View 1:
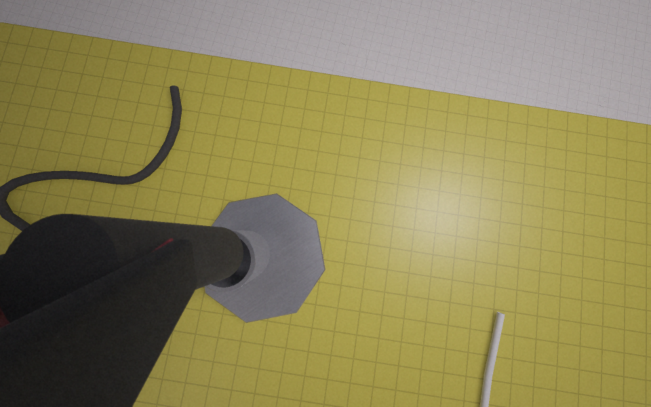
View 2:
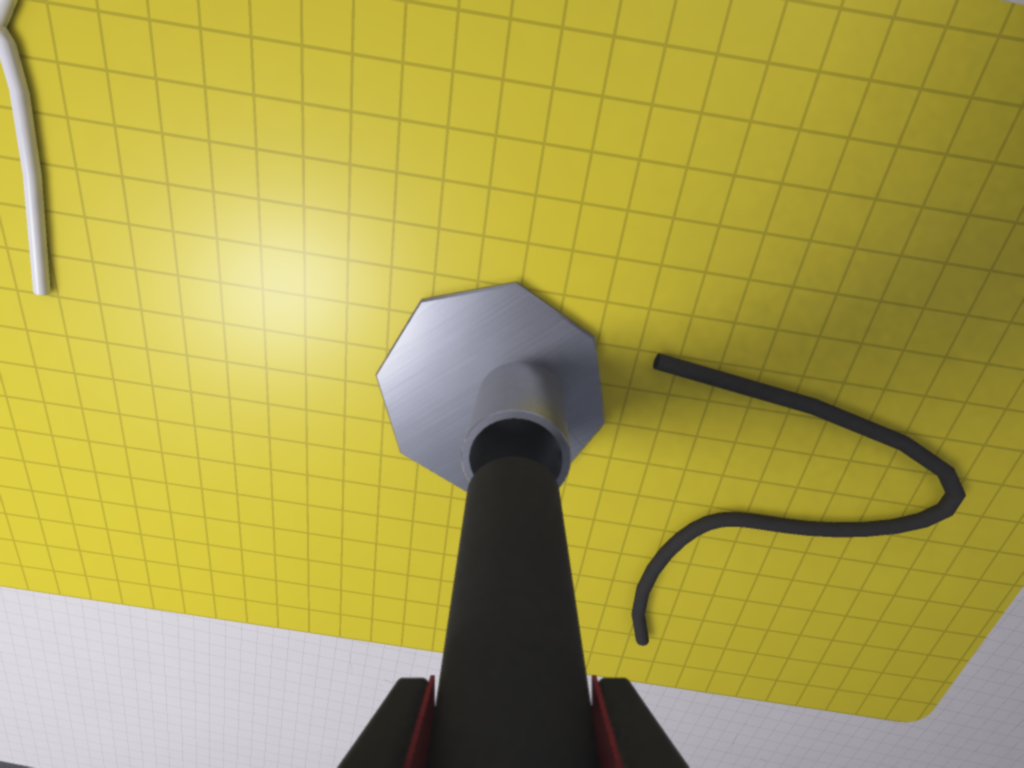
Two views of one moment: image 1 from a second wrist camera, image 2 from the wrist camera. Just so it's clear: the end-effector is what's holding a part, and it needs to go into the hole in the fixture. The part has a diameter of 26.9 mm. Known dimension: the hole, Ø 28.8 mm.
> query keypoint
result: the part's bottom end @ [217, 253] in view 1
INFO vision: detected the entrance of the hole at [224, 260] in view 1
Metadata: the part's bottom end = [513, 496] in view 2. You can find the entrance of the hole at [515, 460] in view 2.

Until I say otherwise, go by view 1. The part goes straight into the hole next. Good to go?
No. Swing the part's rear end 2 degrees toward the camera, pivoting on its leading end. Shift the part 4.7 mm down in the image and 1.2 mm away from the camera. Then push it straight in.
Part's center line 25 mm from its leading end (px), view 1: [193, 256]
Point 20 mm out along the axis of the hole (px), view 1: [210, 264]
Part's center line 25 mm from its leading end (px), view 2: [513, 558]
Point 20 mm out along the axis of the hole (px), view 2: [512, 498]
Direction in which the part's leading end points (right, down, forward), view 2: [0.00, -0.40, 0.92]
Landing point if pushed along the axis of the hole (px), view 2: [515, 473]
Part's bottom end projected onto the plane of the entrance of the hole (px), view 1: [225, 251]
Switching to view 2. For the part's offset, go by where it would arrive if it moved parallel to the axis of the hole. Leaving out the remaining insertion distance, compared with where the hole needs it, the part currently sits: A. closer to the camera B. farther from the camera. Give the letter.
B
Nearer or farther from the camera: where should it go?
nearer
